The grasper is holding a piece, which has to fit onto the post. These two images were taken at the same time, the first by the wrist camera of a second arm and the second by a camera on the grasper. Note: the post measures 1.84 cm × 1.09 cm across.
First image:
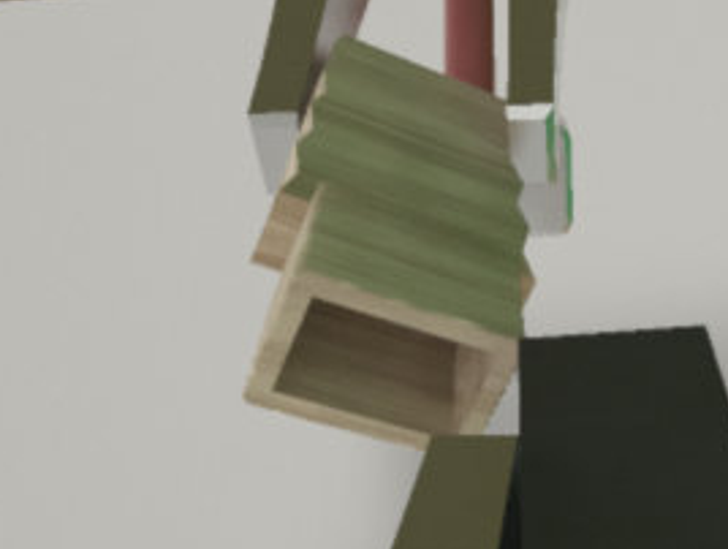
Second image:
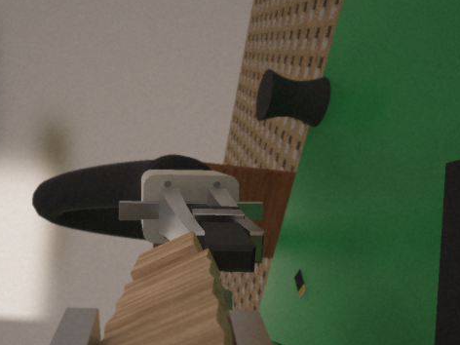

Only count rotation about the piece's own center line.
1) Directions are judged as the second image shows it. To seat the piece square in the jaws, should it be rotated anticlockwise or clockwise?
Clockwise

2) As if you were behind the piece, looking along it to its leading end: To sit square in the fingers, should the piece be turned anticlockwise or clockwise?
Clockwise

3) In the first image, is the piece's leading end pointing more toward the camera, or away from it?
Toward

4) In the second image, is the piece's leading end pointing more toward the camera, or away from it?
Away

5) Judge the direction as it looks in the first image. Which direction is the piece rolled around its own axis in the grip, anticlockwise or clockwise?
Clockwise

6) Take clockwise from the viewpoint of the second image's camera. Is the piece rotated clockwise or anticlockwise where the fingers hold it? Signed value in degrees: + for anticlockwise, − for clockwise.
27
